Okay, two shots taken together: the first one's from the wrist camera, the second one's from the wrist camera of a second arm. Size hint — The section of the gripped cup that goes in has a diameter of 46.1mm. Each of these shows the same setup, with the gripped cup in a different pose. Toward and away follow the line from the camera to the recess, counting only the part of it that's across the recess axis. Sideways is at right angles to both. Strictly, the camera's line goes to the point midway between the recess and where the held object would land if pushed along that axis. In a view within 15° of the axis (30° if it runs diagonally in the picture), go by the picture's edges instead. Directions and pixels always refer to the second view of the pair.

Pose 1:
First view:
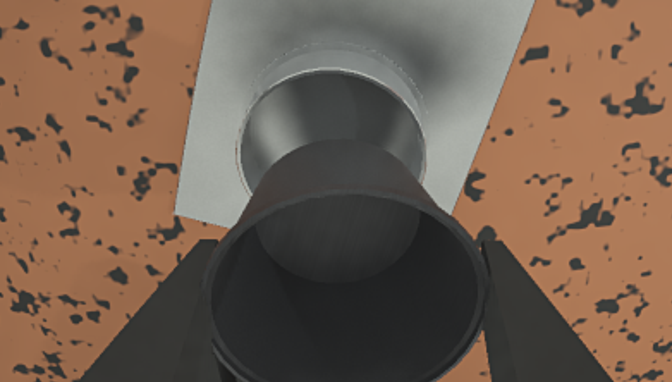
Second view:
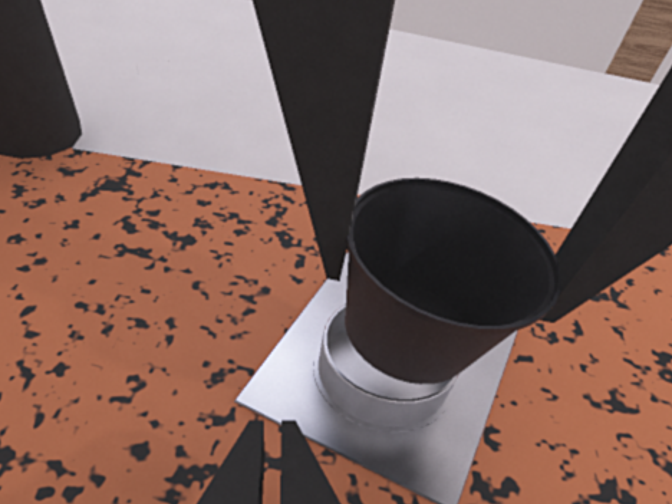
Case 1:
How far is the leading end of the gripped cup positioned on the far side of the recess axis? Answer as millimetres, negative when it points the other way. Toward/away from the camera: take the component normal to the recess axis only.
-7.4
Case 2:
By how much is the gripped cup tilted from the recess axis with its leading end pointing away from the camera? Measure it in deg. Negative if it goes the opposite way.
1
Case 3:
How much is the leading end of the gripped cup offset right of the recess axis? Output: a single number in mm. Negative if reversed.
3.8
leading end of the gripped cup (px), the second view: x=408, y=330

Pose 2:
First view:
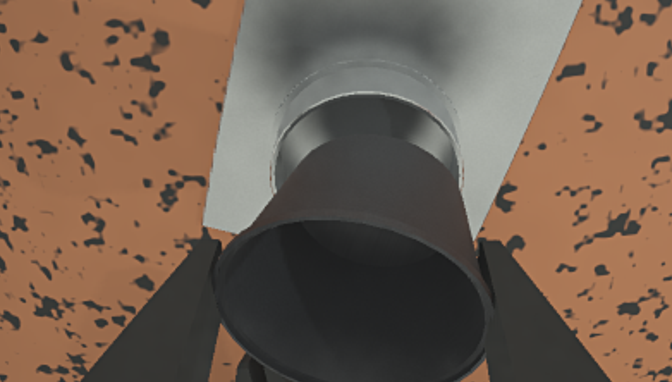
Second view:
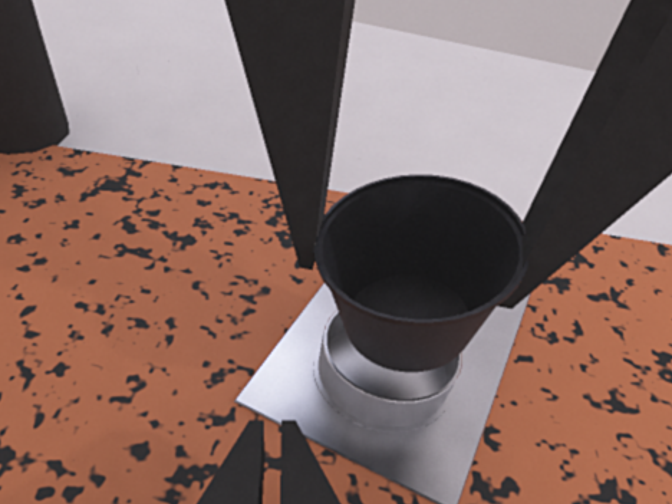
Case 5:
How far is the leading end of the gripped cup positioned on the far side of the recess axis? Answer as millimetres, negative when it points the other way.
1.2
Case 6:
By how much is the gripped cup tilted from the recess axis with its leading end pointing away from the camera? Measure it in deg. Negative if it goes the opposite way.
8
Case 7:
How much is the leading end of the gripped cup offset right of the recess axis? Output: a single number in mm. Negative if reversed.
2.2
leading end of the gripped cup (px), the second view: x=407, y=320

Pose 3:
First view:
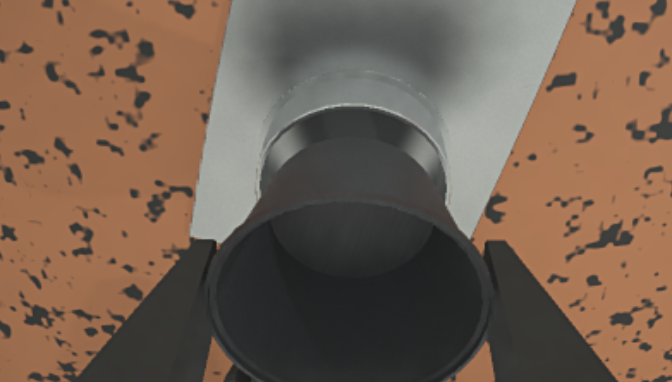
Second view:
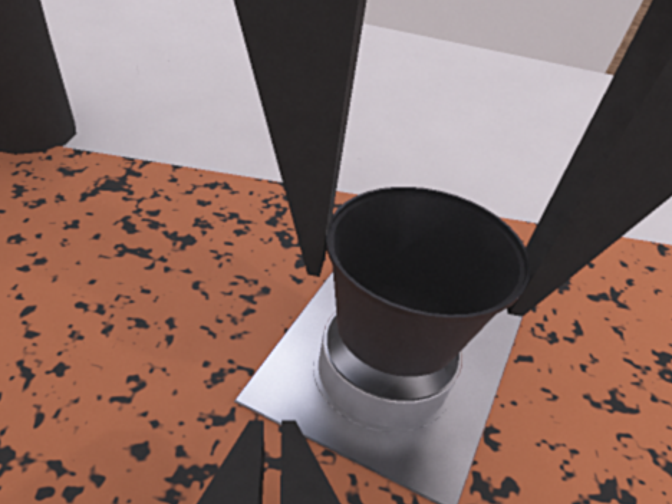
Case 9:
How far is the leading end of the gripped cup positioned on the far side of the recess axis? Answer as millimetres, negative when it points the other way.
0.0
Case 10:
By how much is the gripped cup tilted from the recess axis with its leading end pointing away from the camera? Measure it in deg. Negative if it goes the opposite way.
0
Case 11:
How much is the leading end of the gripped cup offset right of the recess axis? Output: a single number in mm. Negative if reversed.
0.0
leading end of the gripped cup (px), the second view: x=398, y=328

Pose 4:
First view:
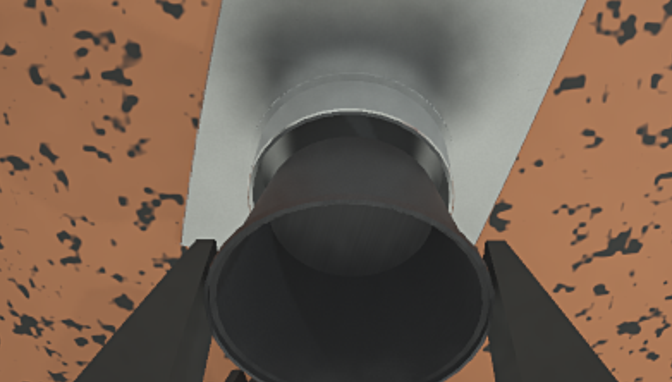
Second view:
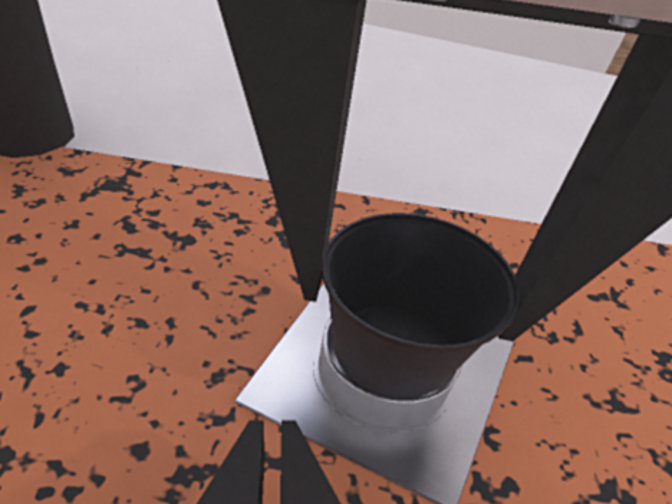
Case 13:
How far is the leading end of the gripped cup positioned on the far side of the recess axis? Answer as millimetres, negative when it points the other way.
-2.8
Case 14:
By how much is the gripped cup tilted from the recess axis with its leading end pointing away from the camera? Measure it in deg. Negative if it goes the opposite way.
0
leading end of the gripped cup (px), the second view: x=392, y=349
